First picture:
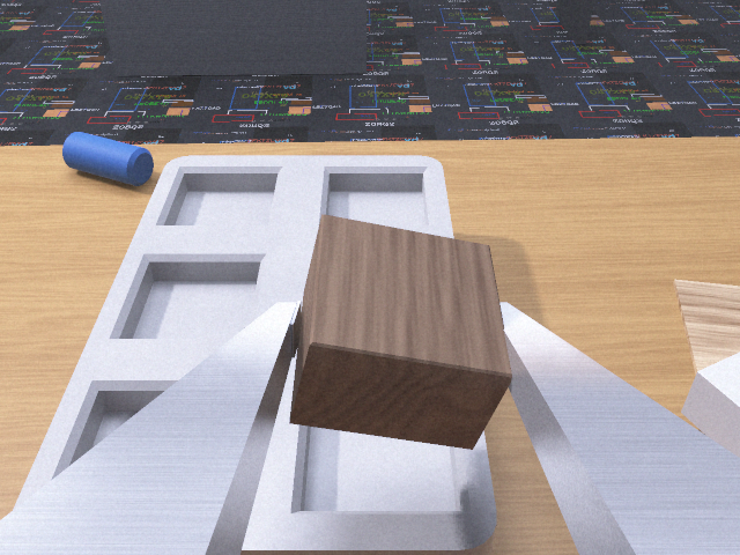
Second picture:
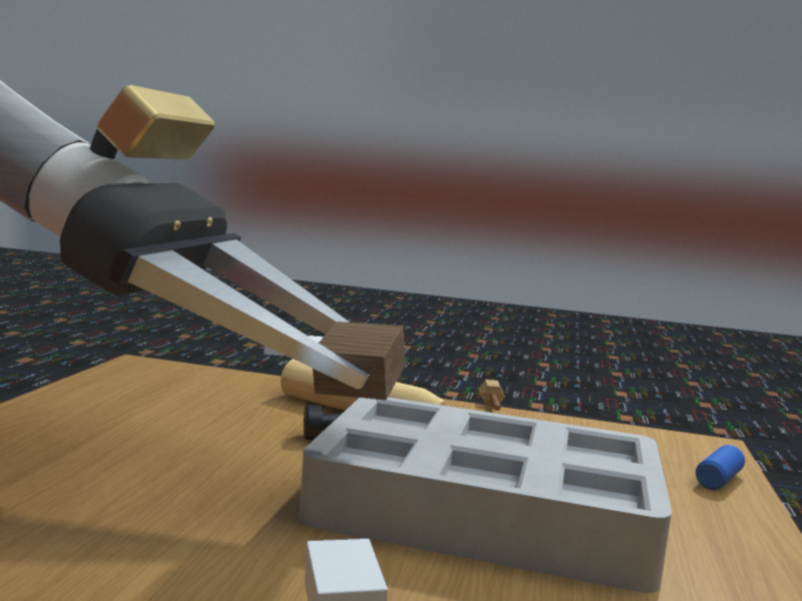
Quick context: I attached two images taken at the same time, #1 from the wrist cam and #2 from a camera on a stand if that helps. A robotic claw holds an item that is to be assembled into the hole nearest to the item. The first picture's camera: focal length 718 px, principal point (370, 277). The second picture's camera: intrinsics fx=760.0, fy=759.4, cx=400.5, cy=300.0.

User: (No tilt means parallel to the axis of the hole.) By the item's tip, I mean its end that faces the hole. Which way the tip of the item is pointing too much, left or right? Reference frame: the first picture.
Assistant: It points too much to the left.
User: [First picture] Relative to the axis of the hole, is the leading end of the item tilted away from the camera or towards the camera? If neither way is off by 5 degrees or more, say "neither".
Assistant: neither
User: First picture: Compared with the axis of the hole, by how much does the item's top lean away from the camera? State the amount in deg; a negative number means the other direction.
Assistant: -3
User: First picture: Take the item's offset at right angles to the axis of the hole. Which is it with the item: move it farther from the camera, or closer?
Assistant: Move it farther from the camera, 7.7 mm.
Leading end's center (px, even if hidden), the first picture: (381, 366)
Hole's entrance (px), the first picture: (379, 441)
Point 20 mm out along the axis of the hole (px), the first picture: (380, 388)
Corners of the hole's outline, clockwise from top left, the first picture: (310, 385), (448, 385), (461, 506), (299, 506)
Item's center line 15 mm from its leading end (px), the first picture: (399, 319)
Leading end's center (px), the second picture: (361, 379)
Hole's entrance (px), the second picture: (370, 446)
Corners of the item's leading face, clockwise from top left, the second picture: (339, 361), (404, 366), (385, 400), (315, 393)
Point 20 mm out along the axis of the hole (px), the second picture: (373, 410)
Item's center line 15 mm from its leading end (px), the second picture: (359, 353)
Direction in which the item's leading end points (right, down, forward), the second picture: [0.04, 0.93, 0.37]
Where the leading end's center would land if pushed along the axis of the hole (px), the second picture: (357, 444)
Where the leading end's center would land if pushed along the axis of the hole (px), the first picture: (380, 465)
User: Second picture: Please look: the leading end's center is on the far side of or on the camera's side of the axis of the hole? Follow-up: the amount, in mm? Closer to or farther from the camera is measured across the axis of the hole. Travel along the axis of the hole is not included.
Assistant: 2.0 mm to the far side
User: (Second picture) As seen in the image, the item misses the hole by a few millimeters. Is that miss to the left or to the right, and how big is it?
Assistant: To the left, 7.4 mm
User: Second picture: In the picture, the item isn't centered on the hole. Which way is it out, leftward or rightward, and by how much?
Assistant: Leftward, 7.4 mm
